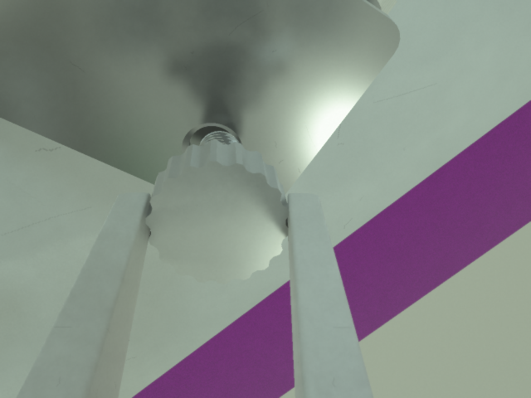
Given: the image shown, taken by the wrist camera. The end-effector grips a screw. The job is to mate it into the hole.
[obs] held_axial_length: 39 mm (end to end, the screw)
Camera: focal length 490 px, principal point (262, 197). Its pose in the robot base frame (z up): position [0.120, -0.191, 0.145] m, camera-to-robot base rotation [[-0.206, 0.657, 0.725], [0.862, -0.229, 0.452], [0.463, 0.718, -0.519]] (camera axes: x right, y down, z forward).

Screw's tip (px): (219, 150)
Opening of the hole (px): (212, 150)
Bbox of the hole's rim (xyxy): [188, 129, 235, 169]
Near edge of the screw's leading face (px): (221, 130)
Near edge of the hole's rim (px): (214, 129)
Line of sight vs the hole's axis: 32°
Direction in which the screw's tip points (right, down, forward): [-0.07, -0.47, 0.88]
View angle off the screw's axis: 23°
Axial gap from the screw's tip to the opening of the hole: 4 mm
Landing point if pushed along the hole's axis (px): (220, 142)

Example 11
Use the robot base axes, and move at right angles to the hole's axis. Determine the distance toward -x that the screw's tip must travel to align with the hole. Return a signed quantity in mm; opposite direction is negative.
-3

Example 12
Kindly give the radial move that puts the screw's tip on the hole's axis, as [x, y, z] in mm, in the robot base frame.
[2.8, -1.9, -0.4]

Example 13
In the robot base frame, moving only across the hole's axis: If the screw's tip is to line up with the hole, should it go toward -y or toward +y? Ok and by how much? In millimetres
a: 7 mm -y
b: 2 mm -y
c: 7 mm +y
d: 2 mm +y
b

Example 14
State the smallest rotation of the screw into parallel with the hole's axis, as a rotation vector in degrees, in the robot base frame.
[1, 8, 4]

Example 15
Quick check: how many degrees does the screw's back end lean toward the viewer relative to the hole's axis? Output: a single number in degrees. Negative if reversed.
9

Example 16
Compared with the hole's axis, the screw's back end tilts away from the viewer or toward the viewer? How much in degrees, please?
Toward, 9°

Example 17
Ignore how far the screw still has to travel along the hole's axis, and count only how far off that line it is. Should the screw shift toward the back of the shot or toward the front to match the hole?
Toward the back

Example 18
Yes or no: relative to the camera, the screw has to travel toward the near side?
No

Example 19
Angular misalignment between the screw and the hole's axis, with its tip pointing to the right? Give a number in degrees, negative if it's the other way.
-1

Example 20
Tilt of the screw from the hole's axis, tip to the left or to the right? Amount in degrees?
Left, 1°
